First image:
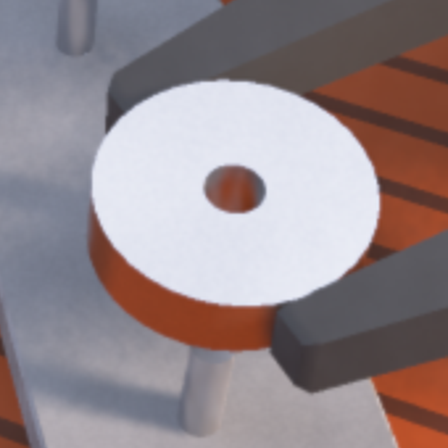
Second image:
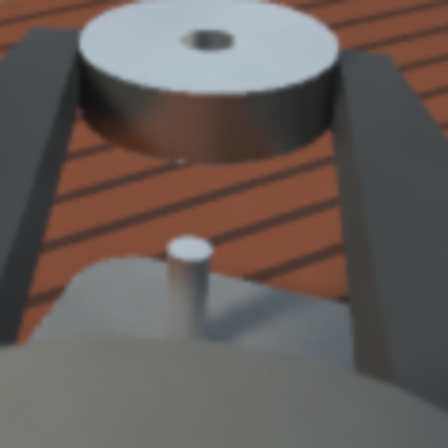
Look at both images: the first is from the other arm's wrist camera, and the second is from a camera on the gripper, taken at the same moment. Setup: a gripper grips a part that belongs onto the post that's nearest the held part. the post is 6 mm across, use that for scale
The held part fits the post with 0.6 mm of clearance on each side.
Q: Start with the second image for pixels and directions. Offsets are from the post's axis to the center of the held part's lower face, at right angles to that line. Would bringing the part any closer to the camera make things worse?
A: No
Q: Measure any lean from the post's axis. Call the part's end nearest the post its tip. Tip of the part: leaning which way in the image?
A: Right
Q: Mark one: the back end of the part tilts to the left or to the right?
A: left
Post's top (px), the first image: (213, 344)
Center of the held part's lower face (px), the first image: (223, 238)
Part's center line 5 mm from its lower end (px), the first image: (229, 212)
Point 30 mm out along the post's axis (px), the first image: (242, 192)
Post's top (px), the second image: (190, 248)
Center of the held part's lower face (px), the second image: (207, 108)
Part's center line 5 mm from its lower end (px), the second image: (208, 73)
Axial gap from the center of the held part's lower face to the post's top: 21.2 mm
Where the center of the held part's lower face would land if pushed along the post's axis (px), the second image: (196, 246)
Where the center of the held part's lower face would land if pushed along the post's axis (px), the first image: (204, 342)
